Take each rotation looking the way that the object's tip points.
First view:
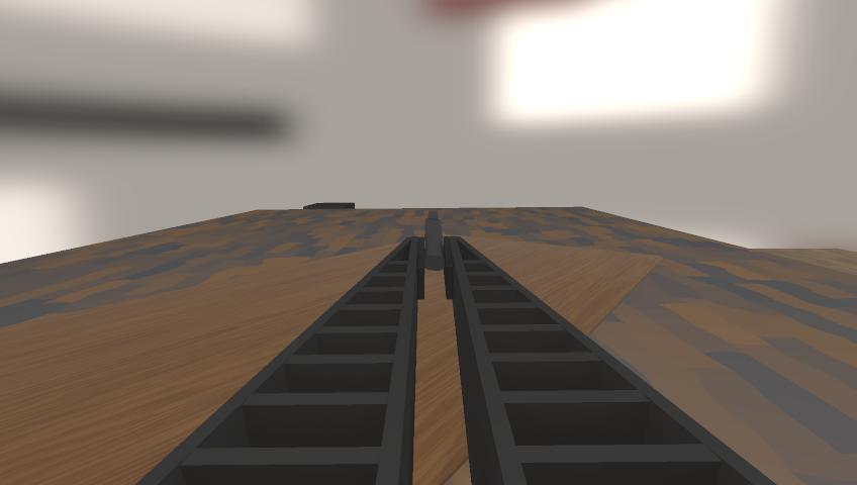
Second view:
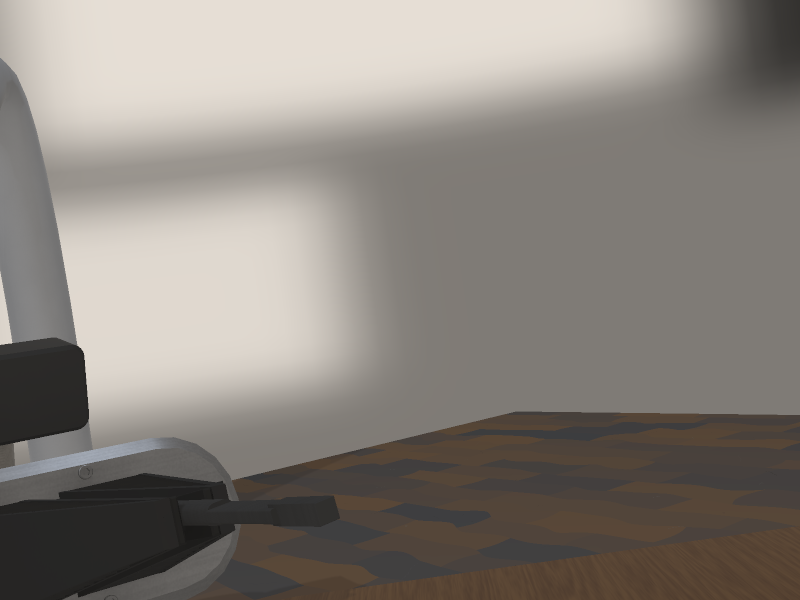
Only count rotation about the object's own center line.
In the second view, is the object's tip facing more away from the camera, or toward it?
toward
